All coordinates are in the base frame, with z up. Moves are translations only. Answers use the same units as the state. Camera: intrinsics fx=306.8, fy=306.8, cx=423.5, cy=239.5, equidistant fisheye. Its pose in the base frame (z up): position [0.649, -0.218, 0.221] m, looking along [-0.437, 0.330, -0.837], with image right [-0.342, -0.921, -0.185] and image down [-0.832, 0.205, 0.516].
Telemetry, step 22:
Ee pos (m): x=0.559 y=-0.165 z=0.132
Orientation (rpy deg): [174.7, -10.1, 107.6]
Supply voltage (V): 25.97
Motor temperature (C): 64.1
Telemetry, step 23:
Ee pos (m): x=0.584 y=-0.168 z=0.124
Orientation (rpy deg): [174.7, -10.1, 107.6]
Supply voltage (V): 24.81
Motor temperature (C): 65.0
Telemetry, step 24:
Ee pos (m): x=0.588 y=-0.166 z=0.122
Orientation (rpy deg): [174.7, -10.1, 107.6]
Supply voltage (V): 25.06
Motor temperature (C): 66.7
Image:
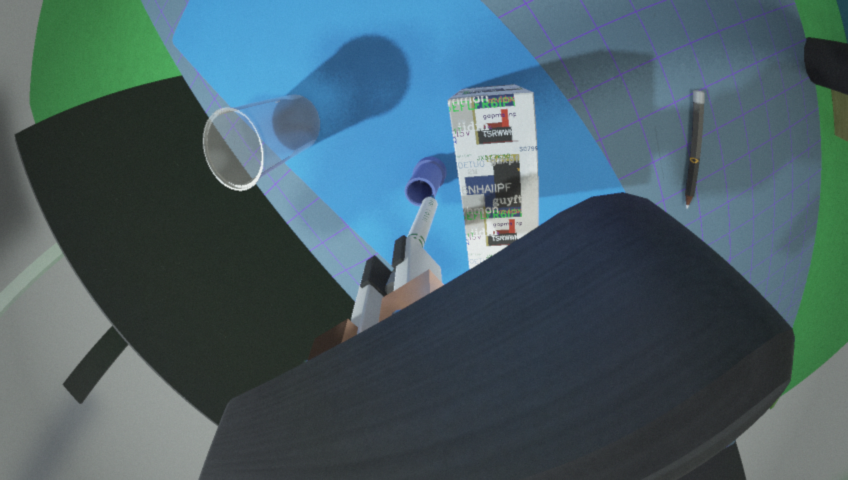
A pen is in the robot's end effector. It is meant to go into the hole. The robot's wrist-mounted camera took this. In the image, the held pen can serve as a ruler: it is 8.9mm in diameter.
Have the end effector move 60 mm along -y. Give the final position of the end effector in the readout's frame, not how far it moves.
x=0.588 y=-0.226 z=0.122

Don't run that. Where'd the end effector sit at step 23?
x=0.584 y=-0.168 z=0.124

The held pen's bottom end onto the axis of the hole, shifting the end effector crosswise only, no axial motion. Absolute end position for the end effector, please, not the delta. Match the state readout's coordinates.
x=0.591 y=-0.157 z=0.122
